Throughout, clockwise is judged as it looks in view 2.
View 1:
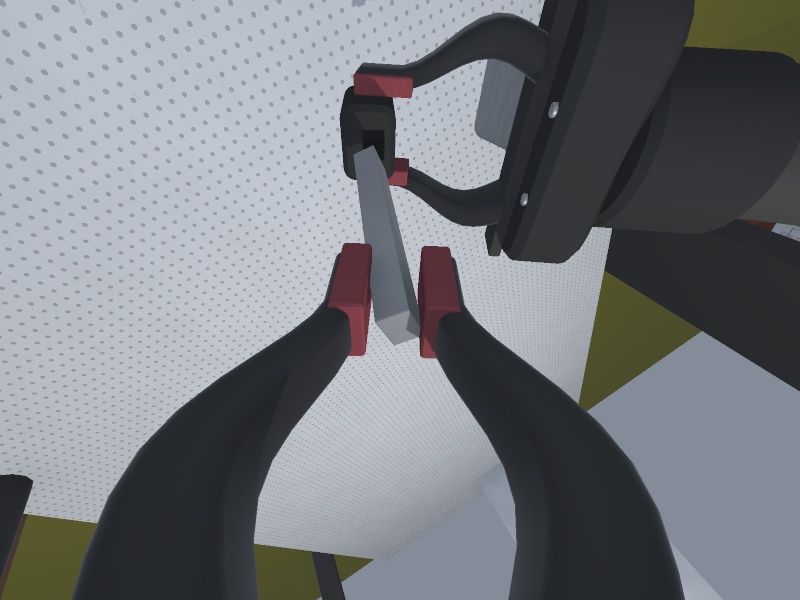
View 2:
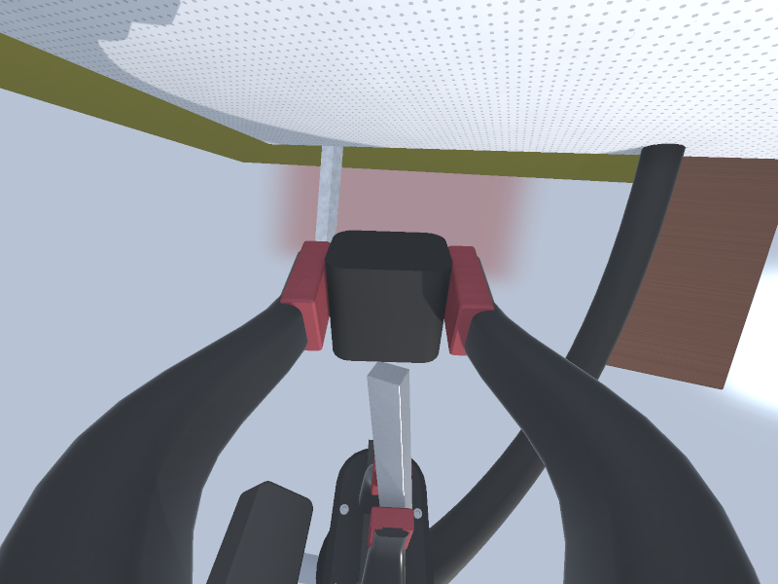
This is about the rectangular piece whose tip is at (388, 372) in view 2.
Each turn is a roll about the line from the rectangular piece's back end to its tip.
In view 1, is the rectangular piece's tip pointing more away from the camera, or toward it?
Away

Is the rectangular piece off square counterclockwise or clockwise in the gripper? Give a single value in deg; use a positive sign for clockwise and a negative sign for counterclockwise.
24

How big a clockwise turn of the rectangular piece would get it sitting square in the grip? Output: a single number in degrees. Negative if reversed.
-24
